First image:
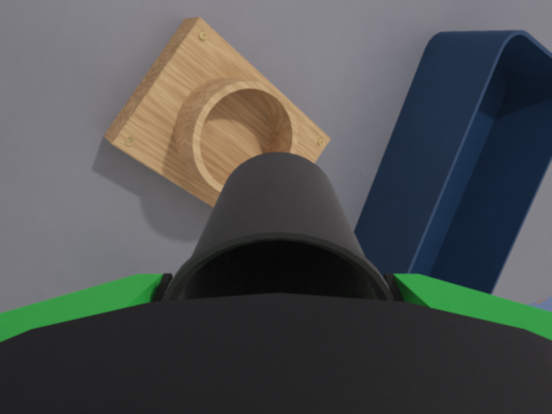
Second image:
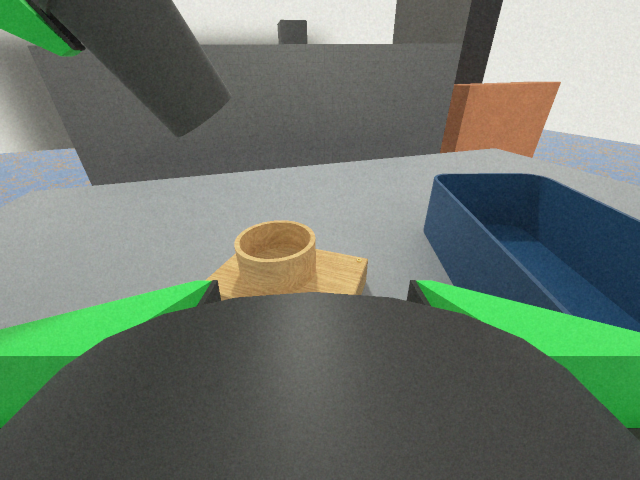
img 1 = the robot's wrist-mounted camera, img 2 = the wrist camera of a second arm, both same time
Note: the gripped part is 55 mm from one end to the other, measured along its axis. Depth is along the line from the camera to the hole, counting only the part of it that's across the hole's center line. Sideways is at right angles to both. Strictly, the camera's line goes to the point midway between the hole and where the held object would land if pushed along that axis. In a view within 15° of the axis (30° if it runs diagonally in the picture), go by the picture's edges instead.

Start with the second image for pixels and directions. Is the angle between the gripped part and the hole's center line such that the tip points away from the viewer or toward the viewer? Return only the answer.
Away
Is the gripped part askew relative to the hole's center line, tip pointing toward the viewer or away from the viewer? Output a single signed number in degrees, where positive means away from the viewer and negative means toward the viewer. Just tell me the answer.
6.1
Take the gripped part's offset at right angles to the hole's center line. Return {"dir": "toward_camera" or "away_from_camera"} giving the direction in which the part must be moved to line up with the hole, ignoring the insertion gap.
{"dir": "away_from_camera"}
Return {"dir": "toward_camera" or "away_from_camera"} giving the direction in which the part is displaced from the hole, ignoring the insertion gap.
{"dir": "toward_camera"}
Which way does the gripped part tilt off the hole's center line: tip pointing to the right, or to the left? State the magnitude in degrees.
29.2 degrees right
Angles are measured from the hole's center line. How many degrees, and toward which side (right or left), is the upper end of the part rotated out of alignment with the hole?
29.2° to the left
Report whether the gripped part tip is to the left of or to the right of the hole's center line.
Left
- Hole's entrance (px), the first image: (248,141)
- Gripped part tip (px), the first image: (278,207)
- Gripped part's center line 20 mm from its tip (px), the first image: (278,242)
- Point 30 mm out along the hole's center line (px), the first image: (282,155)
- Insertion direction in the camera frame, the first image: [-0.49, -0.30, 0.82]
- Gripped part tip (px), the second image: (203,115)
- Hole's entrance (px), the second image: (275,238)
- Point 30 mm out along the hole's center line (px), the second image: (270,195)
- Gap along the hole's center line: 75.9 mm
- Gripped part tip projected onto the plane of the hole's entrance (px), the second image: (231,248)
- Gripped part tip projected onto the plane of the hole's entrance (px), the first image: (189,152)
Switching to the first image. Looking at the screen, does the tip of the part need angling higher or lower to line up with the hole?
Lower
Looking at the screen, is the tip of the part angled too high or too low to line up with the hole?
Too high
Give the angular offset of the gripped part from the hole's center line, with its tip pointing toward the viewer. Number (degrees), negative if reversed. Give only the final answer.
-24.1
